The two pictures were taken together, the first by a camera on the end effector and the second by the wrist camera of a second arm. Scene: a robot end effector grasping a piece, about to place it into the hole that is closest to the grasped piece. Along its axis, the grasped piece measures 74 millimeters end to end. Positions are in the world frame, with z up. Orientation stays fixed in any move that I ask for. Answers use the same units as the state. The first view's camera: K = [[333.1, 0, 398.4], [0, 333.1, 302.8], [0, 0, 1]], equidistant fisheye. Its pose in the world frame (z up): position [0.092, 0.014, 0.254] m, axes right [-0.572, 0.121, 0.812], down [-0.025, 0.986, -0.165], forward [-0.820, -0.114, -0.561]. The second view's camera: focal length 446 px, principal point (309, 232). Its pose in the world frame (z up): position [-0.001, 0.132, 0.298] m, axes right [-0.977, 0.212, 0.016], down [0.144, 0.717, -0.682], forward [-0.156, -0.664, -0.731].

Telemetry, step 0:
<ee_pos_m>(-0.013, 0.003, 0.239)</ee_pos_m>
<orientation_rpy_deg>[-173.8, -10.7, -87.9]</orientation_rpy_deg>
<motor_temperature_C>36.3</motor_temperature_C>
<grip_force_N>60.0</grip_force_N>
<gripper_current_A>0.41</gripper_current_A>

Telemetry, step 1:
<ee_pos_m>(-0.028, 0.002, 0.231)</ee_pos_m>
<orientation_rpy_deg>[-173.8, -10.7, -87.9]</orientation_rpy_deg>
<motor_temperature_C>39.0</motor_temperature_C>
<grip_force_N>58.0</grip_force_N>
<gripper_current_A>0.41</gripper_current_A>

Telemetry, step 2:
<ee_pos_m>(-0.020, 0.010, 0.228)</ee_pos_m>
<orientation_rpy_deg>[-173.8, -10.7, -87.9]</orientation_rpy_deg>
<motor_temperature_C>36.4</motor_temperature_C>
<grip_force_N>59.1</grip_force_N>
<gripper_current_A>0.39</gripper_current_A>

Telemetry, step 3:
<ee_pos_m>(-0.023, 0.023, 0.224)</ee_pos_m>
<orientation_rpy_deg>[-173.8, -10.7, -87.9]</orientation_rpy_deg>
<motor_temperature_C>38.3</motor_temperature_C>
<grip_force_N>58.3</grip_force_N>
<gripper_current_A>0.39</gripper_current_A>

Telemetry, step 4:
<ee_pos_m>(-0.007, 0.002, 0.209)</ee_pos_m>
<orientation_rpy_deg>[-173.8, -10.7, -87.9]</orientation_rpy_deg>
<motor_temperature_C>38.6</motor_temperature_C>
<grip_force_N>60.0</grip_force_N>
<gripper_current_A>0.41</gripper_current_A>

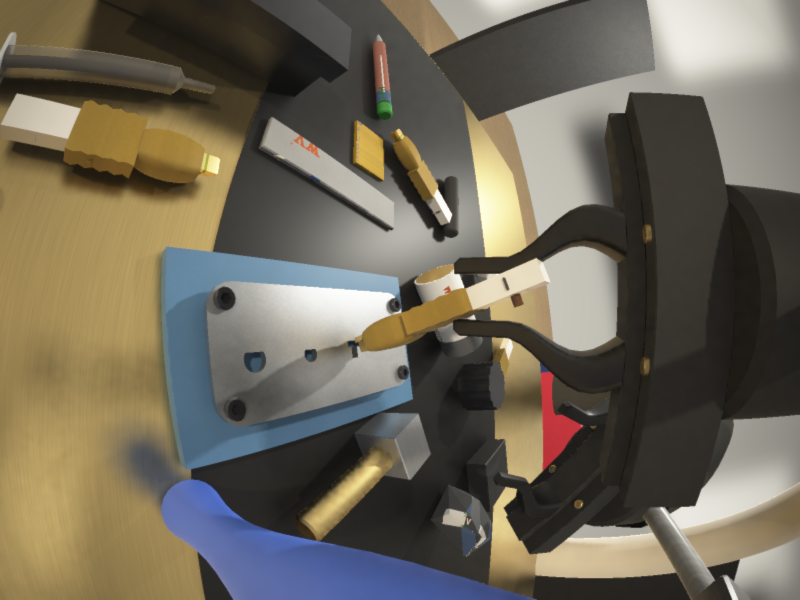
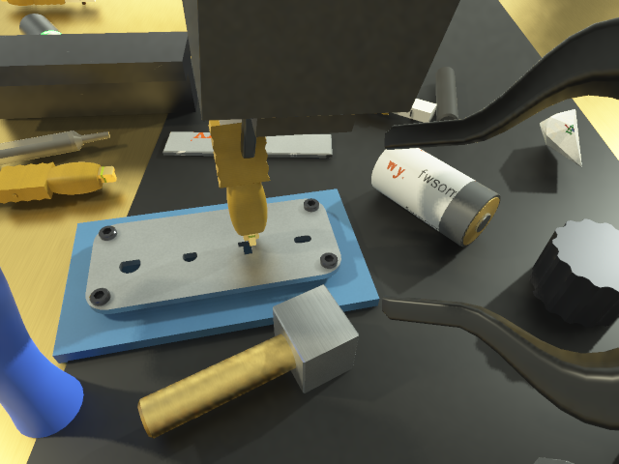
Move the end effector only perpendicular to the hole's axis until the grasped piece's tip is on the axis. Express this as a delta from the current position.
(0.002, 0.001, 0.000)

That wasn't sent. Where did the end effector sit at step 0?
(-0.013, 0.003, 0.239)

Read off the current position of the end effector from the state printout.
(-0.007, 0.002, 0.209)
